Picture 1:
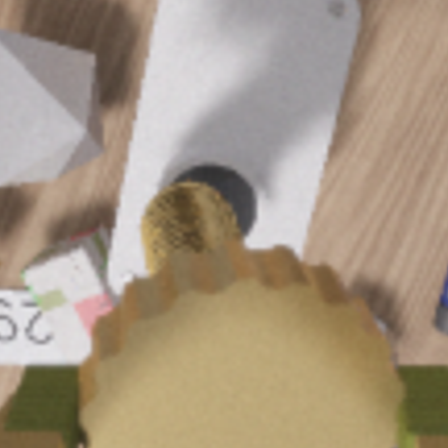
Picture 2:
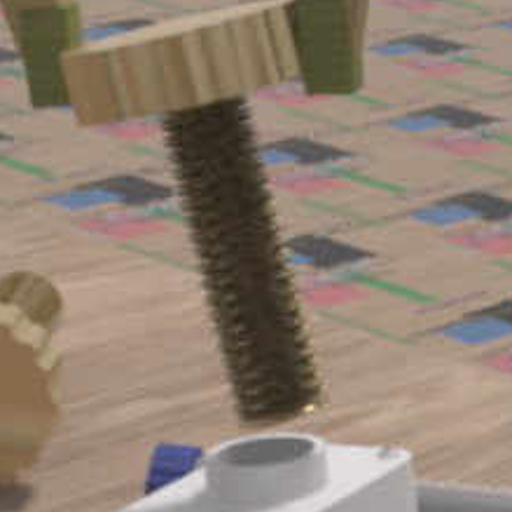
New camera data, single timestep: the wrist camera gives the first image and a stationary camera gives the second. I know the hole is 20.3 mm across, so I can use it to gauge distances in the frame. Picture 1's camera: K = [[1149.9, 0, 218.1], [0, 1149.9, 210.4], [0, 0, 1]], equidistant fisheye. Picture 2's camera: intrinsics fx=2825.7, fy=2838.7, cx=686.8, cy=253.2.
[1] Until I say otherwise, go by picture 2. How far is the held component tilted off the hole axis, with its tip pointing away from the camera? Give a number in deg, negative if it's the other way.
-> -3

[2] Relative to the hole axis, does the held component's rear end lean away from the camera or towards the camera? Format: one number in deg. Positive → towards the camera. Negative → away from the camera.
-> -3

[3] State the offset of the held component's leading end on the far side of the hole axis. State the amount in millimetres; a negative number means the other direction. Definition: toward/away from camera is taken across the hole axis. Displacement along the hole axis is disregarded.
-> -1

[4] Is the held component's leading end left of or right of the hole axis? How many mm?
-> 5 mm right

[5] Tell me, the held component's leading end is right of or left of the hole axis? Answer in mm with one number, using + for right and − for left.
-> 5

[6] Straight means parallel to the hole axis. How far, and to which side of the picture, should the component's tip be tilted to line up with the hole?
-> 8° to the left

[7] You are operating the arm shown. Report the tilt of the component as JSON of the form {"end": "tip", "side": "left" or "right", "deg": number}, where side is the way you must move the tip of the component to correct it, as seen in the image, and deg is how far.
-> {"end": "tip", "side": "left", "deg": 8}
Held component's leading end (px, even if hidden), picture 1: (186, 224)
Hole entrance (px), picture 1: (210, 209)
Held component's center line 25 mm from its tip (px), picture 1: (200, 274)
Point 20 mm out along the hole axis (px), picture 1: (207, 246)
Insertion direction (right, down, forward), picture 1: [0.02, -0.37, 0.93]
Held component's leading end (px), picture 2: (283, 414)
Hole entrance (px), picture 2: (264, 450)
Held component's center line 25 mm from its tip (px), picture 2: (251, 293)
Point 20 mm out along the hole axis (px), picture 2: (253, 353)
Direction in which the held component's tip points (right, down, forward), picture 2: [0.23, 0.96, 0.18]
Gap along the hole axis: 7 mm
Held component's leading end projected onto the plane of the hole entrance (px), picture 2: (287, 449)
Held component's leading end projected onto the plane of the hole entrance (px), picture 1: (187, 211)

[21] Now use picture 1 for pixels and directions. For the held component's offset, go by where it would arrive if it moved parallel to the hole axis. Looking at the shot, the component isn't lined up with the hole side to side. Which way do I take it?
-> Right

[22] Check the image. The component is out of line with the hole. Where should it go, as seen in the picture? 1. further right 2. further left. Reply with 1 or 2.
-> 1

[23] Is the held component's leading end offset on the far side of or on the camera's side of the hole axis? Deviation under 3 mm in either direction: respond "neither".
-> neither
